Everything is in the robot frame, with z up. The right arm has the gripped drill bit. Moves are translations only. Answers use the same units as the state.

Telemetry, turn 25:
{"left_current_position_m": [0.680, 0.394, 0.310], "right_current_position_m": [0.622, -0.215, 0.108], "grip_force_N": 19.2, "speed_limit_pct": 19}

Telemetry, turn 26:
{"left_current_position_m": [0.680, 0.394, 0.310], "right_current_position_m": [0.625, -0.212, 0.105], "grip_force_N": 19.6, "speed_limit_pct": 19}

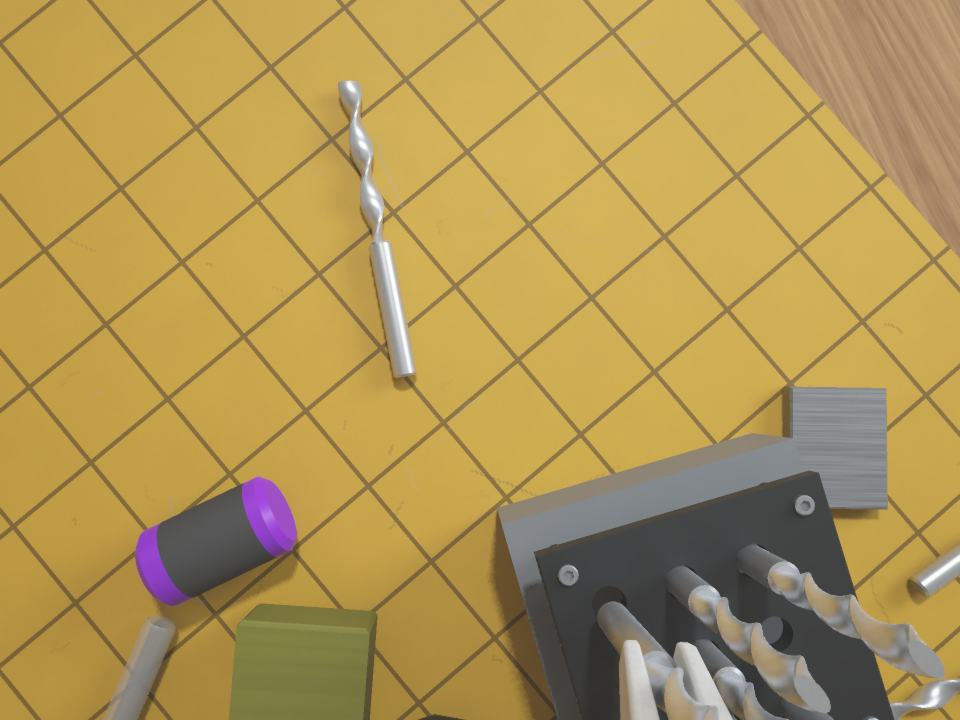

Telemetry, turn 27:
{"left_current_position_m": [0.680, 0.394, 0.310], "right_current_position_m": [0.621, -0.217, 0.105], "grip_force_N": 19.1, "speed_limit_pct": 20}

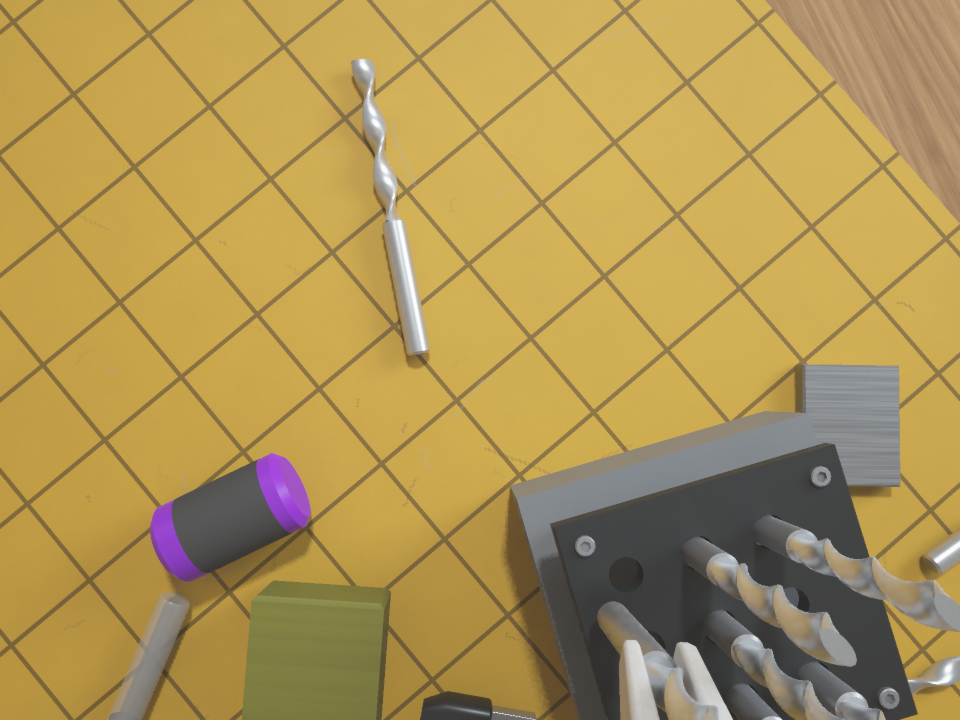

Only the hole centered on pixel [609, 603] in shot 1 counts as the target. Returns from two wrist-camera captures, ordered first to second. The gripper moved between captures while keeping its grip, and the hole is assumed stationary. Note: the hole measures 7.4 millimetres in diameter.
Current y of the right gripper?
-0.217
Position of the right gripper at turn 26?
[0.625, -0.212, 0.105]
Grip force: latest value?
19.1 N
